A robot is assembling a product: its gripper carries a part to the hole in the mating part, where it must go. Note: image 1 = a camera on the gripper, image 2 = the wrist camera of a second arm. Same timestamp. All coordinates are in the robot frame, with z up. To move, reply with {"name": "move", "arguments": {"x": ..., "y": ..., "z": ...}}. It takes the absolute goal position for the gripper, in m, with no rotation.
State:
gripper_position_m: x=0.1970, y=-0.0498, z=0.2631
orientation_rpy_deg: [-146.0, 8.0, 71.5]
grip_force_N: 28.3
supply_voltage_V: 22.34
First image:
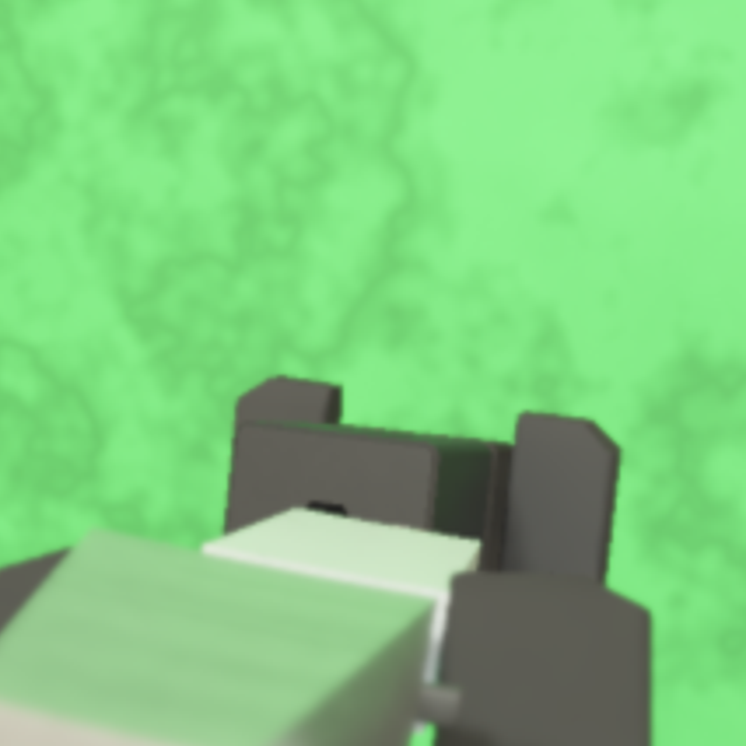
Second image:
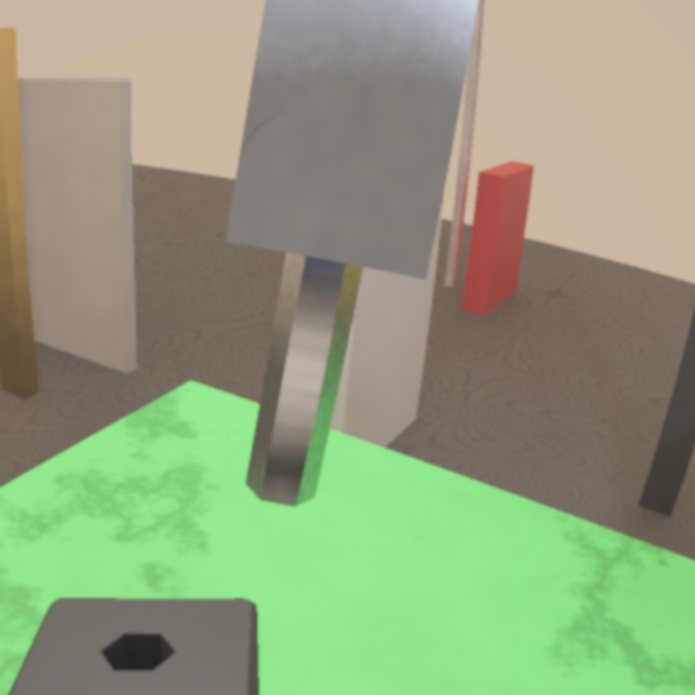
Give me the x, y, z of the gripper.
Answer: x=0.1970, y=-0.0498, z=0.2631
